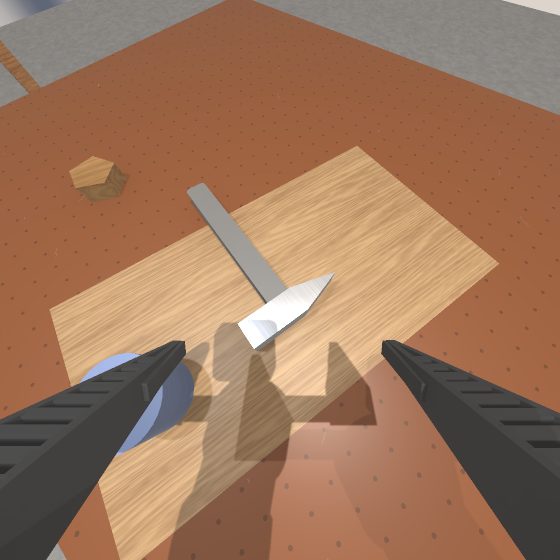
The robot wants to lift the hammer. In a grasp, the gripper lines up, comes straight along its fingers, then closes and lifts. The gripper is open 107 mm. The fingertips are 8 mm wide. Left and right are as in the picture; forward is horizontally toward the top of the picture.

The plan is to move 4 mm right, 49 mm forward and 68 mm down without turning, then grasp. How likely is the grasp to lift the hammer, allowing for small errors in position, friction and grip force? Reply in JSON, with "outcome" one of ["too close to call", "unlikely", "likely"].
{"outcome": "unlikely"}
